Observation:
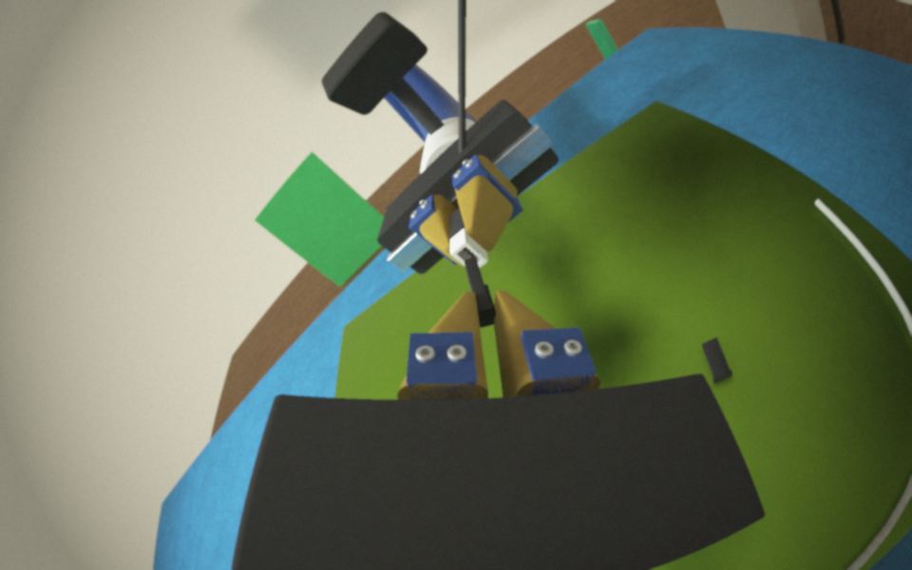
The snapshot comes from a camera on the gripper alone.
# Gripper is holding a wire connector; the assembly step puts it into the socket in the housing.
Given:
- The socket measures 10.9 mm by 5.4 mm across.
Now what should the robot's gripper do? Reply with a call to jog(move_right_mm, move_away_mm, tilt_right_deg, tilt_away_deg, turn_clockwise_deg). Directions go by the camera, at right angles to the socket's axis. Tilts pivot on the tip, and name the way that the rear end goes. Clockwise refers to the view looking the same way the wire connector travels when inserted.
jog(-0.3, 1.5, -7, -15, -34)
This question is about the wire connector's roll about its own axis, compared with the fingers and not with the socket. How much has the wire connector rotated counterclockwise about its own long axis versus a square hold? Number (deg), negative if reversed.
9.5
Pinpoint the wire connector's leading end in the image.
[471, 266]
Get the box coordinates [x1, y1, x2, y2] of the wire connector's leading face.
[463, 256, 478, 275]
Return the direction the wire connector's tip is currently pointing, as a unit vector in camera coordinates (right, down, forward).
[-0.19, -0.78, 0.60]
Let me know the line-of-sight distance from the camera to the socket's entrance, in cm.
14.7 cm
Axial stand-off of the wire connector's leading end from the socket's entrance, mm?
8.5 mm
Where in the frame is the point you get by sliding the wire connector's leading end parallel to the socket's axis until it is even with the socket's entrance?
[470, 254]
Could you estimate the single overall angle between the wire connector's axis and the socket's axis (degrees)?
16.3°
